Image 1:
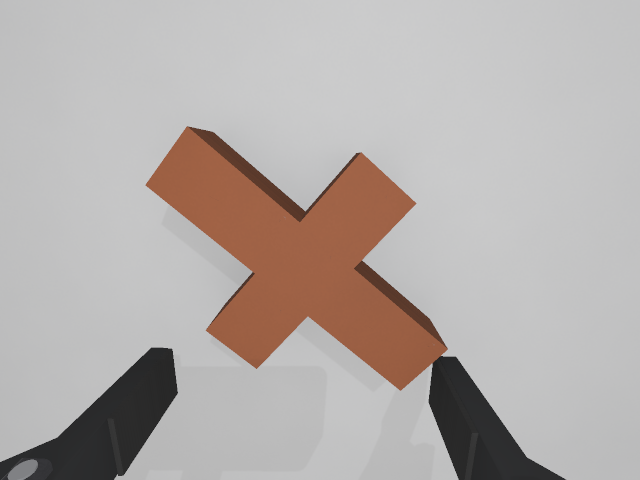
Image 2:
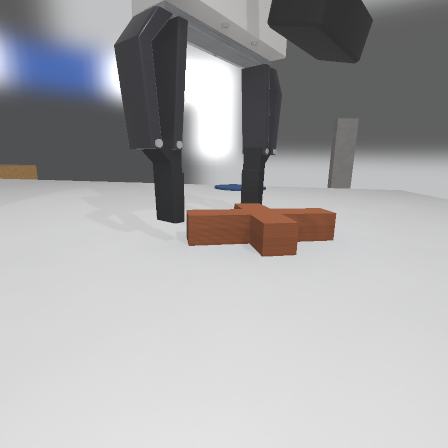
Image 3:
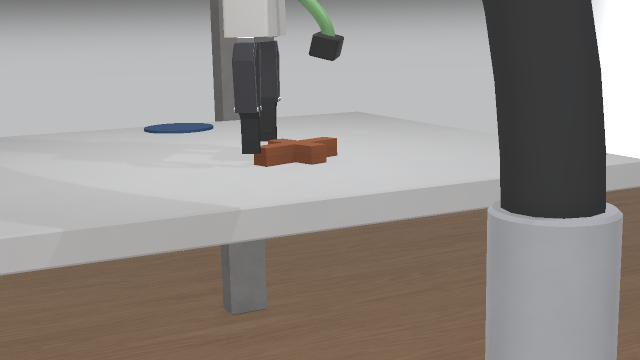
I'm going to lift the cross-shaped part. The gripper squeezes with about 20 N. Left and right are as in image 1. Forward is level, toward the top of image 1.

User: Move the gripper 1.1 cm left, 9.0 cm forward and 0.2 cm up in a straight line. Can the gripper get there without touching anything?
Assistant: No.
